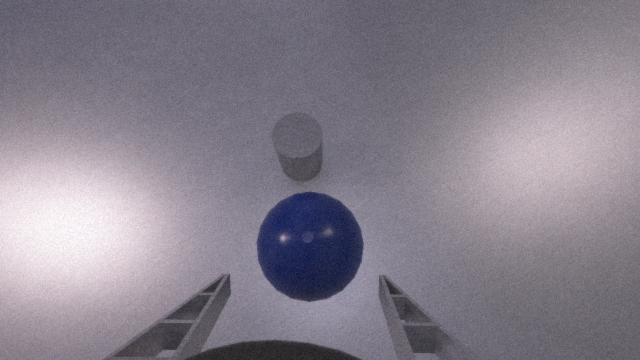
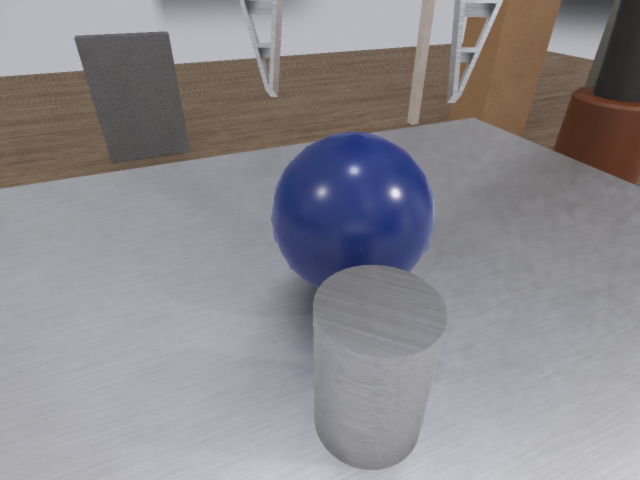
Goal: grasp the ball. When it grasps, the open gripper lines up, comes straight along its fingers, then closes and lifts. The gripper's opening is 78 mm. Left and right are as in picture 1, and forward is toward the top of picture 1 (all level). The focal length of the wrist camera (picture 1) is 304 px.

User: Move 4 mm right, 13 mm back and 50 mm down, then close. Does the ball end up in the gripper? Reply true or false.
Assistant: false

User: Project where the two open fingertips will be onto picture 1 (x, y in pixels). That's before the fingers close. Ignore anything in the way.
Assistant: (255, 303) and (372, 304)

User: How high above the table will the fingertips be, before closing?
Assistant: 34 mm

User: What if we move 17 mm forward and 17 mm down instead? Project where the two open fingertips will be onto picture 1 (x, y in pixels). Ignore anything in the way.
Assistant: (241, 253) and (372, 254)

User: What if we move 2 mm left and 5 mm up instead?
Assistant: (224, 283) and (377, 285)

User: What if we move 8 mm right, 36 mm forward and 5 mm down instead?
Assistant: (252, 217) and (387, 218)

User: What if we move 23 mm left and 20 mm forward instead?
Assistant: (192, 245) and (334, 247)

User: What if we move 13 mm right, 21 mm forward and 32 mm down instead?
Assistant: (268, 248) and (388, 249)

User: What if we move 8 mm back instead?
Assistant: (228, 300) and (379, 302)

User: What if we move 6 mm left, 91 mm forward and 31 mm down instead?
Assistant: (245, 150) and (354, 150)
